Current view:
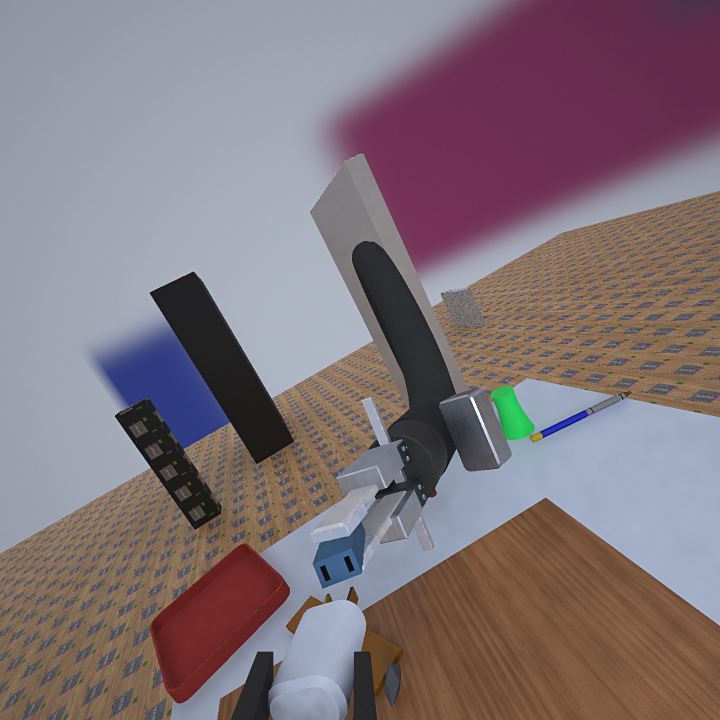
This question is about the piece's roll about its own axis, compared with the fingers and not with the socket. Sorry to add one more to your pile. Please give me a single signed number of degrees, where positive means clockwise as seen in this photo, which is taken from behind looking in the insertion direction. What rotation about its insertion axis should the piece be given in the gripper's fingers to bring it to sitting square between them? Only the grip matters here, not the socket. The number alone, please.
23.7
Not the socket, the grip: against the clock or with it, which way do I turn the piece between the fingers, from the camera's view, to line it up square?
with
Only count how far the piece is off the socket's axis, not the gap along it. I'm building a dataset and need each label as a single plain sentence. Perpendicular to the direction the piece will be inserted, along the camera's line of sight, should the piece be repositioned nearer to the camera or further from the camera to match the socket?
It should be repositioned nearer to the camera.
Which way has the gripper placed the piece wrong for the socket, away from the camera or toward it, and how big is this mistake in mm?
Away from the camera, 9 mm.
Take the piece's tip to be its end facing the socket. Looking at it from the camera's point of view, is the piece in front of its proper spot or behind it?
behind
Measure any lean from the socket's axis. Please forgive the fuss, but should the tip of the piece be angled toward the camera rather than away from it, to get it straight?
No
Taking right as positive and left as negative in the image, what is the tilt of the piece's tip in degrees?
6.3°
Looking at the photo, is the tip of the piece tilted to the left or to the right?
To the right.
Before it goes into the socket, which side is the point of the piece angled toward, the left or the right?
It's angled toward the right.
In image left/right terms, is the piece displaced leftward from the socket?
No
